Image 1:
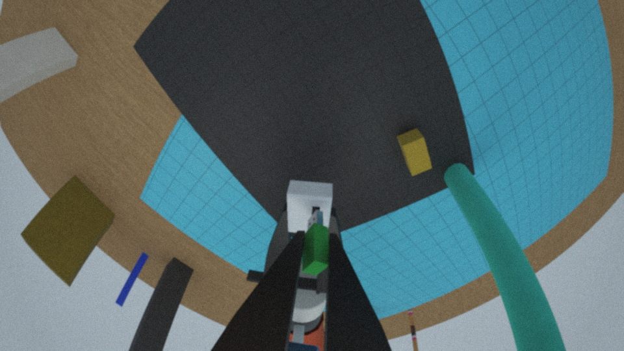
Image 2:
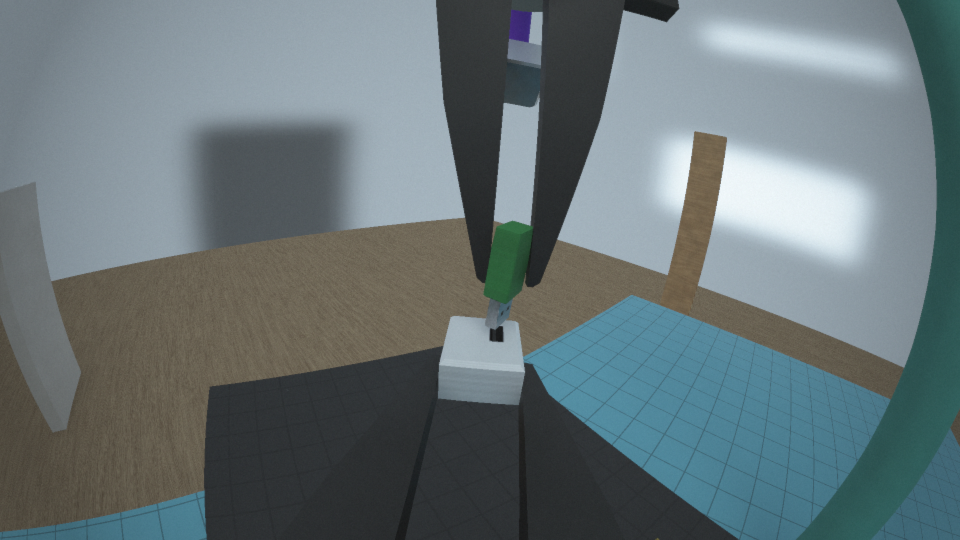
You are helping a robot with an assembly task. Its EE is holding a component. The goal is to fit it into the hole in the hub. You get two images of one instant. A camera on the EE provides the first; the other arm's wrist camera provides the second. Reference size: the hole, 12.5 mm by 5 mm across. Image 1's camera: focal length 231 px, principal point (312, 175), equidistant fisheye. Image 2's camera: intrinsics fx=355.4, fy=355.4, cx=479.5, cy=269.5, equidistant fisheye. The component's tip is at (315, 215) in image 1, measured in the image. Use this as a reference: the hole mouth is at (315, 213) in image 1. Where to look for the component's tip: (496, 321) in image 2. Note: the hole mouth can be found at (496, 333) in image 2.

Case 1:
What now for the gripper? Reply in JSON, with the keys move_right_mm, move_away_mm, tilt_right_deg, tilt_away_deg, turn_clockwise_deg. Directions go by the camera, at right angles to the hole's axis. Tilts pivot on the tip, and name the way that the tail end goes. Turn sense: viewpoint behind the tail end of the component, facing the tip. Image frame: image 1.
{"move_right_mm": 0.3, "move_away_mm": 2.0, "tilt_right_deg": -5, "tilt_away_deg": -4, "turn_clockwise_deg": -26}
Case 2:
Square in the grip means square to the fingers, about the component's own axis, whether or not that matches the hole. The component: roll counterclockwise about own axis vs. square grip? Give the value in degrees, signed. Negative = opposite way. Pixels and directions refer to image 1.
-26
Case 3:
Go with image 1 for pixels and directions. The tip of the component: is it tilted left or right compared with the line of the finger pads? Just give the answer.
left
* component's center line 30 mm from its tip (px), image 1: (315, 256)
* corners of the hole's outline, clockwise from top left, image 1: (312, 206), (320, 207), (319, 220), (311, 220)
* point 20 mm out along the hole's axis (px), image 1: (313, 237)
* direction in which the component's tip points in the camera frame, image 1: [0.01, -0.62, 0.78]
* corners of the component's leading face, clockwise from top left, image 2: (484, 325), (498, 313), (508, 317), (495, 330)
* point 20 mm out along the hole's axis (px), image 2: (502, 284)
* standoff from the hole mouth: 0.004 m
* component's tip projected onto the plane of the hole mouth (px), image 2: (495, 330)
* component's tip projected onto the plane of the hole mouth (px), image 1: (315, 211)
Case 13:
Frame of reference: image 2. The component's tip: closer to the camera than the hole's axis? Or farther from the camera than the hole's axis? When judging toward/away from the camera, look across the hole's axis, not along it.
farther
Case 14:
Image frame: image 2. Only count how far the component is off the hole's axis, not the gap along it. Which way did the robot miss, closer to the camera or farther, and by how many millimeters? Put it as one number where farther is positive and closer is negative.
+2 mm
